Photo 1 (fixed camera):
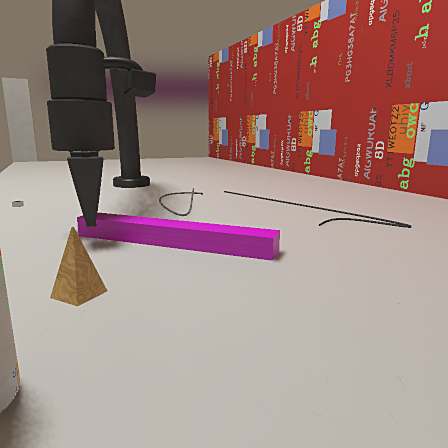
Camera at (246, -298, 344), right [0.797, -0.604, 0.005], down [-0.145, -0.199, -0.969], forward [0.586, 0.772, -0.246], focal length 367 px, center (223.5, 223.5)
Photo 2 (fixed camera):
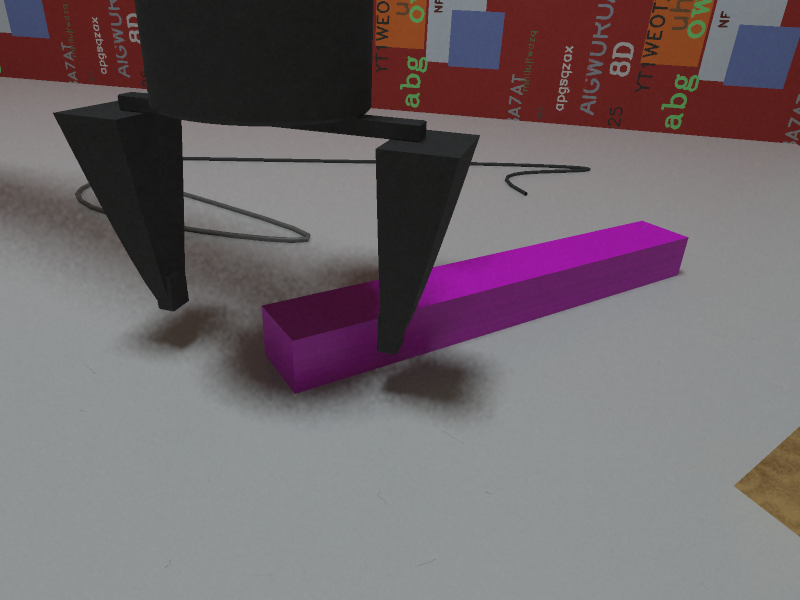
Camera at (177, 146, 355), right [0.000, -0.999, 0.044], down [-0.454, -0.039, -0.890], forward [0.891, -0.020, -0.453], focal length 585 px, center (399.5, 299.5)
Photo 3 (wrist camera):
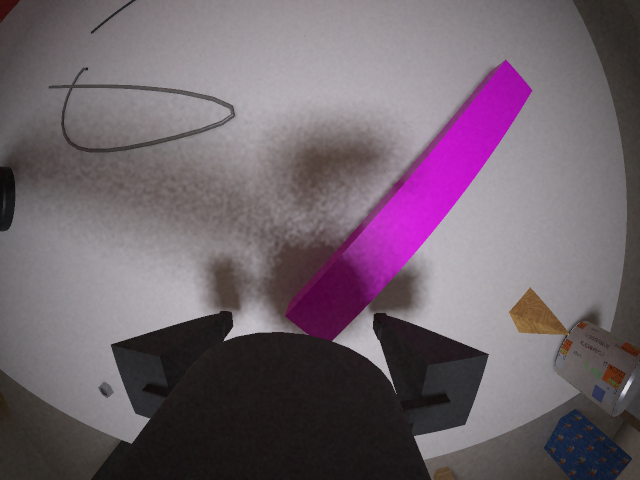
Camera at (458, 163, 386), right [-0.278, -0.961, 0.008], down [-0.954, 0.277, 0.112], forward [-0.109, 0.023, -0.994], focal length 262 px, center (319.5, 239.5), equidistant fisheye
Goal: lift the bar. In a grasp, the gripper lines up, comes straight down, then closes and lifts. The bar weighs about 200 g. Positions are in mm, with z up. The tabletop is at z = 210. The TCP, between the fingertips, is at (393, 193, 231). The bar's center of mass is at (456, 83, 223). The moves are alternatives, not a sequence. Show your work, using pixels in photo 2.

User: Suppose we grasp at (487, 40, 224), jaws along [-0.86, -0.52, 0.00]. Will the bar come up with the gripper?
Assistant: Open fingertips: (519, 238) and (639, 297)
Their height above the table: 14 mm
Way in: clear.
The fingers overlap it by 11 mm from their tips.
Width at the pads: 33 mm
Once gripped, the pads press on it head-on.
Weight: about 200 g
Center of mass: (507, 287), 52 mm horizontally from the middle of where it's gripped
The pads can hold that.
Answer: Yes

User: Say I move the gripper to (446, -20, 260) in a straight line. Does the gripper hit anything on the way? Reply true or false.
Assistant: Path of the gripper's tip: (277, 324) to (730, 235)
Height above the table: 21 mm to 50 mm
Nothing is in the way.
Answer: false

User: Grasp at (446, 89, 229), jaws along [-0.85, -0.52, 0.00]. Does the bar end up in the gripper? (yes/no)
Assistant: Open fingertips: (448, 253) and (567, 325)
Their height above the table: 19 mm
Way in: clear.
The fingers overlap it by 7 mm from their tips.
Width at the pads: 33 mm
Once gripped, the pads press on it head-on.
Weight: about 200 g
Center of mass: (507, 287), 11 mm horizontally from the middle of where it's gripped
The pads can hold that.
Answer: yes

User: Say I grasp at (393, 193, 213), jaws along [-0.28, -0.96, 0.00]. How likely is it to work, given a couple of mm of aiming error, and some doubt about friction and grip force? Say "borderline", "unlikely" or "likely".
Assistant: Open fingertips: (187, 341) and (379, 381)
Their height above the table: 3 mm
Way in: clear.
The fingers overlap it by 22 mm from their tips.
They meet a corner or a slope.
That's too steep for friction to hold.
Answer: unlikely

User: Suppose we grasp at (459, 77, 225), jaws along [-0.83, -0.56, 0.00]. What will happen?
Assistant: Open fingertips: (464, 252) and (588, 317)
Their height above the table: 15 mm
Way in: clear.
The fingers overlap it by 10 mm from their tips.
Width at the pads: 33 mm
Once gripped, the pads press on it head-on.
Weight: about 200 g
Center of mass: (507, 287), 7 mm horizontally from the middle of where it's gripped
The pads can hold that.
Answer: It's held firmly, and lifts cleanly.
